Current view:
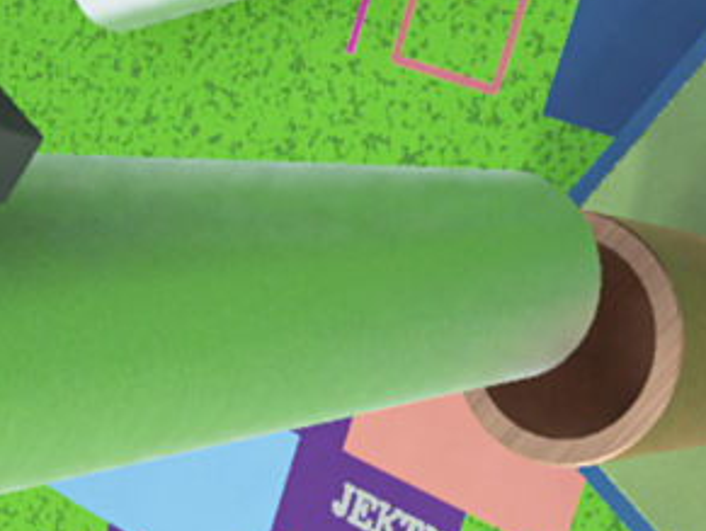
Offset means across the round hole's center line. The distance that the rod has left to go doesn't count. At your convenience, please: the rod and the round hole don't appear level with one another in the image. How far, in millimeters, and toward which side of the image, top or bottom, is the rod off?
Toward the top, 9 mm
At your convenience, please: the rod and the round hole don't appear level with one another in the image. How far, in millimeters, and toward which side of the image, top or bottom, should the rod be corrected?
Toward the bottom, 9 mm
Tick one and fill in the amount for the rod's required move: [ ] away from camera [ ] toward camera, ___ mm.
Toward camera, 1 mm
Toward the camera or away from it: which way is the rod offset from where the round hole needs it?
Away
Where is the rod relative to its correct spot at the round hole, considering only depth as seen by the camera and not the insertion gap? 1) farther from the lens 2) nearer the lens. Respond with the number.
1
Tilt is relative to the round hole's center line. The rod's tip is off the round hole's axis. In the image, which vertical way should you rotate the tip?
Down
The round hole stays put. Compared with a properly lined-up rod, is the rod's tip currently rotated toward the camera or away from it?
The tip is rotated 2° toward the camera.
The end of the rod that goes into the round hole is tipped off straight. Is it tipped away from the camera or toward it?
toward
